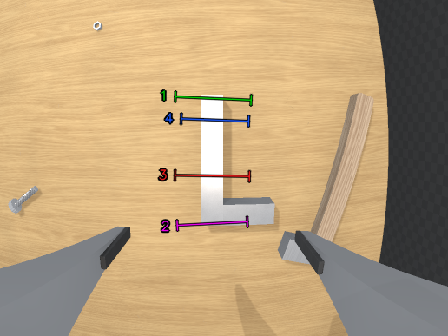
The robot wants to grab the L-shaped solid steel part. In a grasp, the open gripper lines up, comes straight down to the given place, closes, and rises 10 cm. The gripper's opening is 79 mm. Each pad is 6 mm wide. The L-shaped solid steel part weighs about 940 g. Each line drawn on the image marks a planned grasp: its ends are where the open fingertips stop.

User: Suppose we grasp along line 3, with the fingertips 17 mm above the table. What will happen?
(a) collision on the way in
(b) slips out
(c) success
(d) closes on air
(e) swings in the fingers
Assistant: c
